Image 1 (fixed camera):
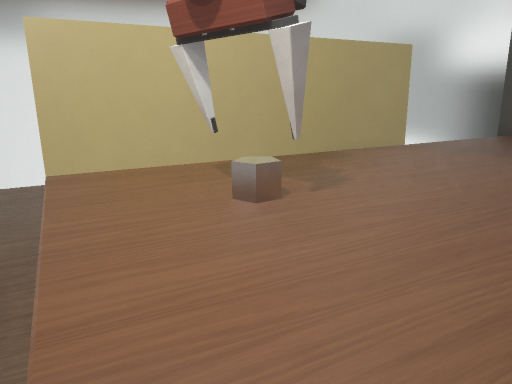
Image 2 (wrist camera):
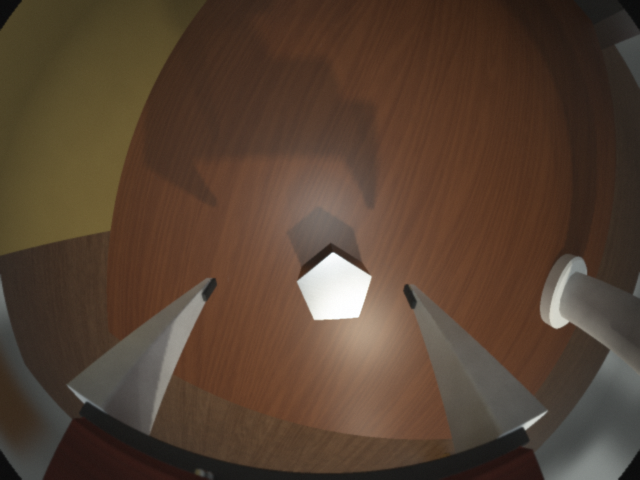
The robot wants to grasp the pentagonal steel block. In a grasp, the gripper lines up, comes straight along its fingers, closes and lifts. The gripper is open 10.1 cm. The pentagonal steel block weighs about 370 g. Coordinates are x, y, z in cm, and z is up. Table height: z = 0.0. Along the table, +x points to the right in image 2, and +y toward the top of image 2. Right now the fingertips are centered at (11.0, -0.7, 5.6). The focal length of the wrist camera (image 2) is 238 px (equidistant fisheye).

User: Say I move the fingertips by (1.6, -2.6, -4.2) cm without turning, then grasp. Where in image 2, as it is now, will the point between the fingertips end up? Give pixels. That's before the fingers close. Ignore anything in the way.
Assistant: (334, 301)

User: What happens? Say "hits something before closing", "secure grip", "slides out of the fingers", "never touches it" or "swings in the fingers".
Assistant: secure grip

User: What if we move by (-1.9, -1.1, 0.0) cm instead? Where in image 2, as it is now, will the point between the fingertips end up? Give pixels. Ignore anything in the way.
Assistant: (273, 305)

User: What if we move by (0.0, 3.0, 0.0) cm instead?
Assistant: (307, 227)
